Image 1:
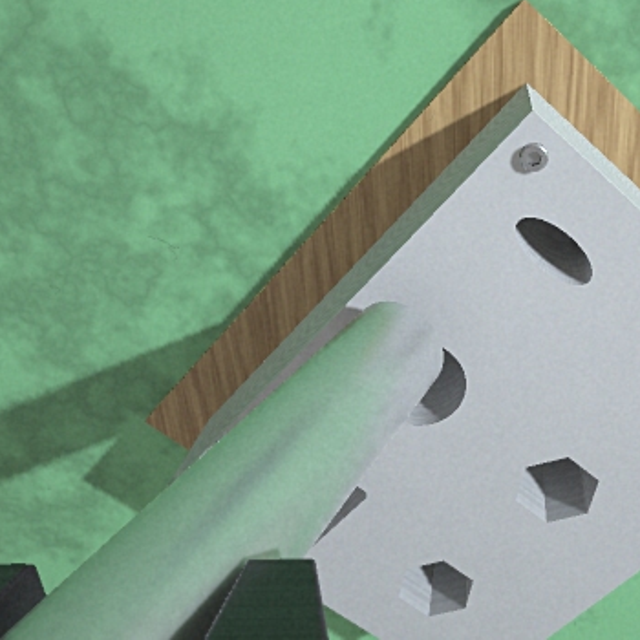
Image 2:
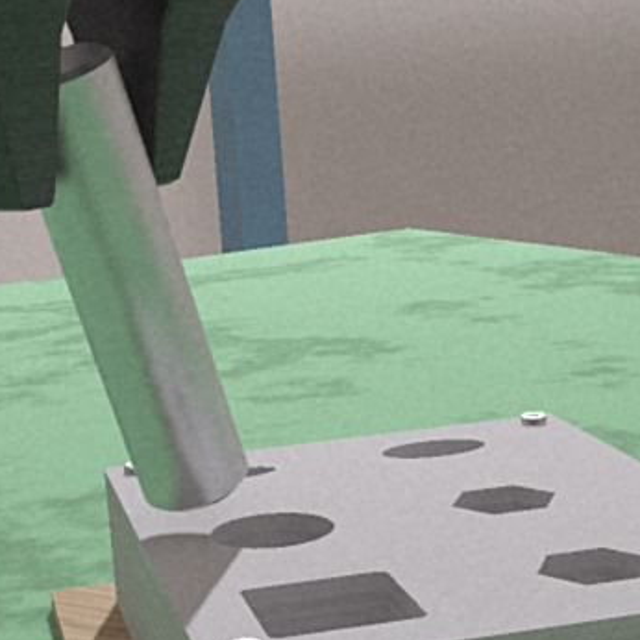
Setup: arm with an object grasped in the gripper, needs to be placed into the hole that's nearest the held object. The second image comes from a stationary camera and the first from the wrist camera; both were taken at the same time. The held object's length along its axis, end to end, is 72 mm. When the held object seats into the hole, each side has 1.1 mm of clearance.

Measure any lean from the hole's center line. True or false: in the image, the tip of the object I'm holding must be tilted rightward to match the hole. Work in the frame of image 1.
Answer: False
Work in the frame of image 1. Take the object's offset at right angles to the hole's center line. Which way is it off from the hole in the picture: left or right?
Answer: Left
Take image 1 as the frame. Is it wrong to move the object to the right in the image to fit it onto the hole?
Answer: No
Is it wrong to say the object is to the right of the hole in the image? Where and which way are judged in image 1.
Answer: Yes
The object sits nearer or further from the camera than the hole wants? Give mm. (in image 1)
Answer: Nearer, 12.4 mm.
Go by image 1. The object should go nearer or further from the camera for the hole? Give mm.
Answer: Further, 12.4 mm.
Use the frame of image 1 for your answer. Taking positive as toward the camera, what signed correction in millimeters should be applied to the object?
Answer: -12.4 mm
